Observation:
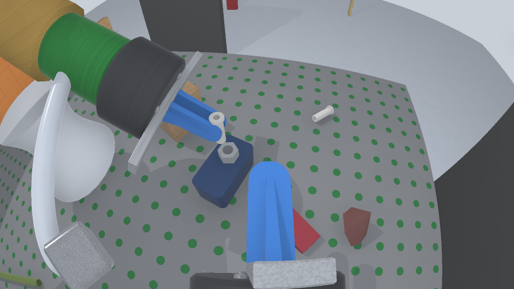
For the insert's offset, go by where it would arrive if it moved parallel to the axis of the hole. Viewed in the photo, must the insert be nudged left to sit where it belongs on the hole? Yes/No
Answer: No
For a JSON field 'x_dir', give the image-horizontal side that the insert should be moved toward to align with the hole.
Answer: right
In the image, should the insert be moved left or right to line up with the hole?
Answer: Right
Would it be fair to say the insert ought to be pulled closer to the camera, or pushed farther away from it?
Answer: pulled
